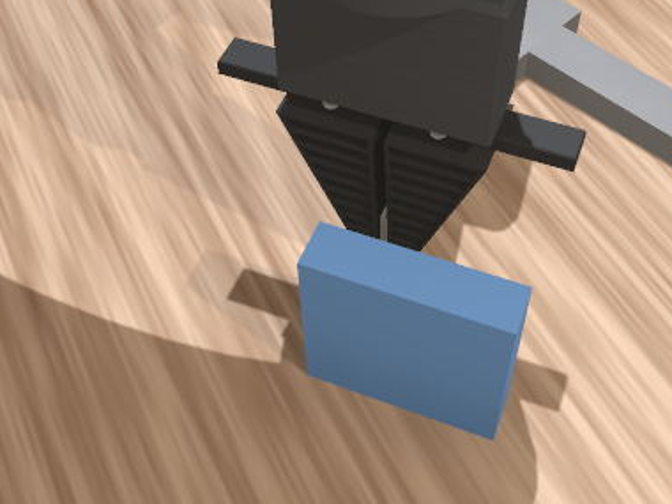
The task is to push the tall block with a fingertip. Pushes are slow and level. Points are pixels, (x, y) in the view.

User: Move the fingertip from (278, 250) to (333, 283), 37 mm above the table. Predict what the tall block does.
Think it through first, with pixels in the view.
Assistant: In the view, it goes mostly right.
The center of mass is at (409, 335). Projected to the push's height, it's at (410, 328).
The push's line passes through the center of mass.
Pushing right, through the center of mass, slides it with almost no turn.
Answer: It slides along with almost no turn.
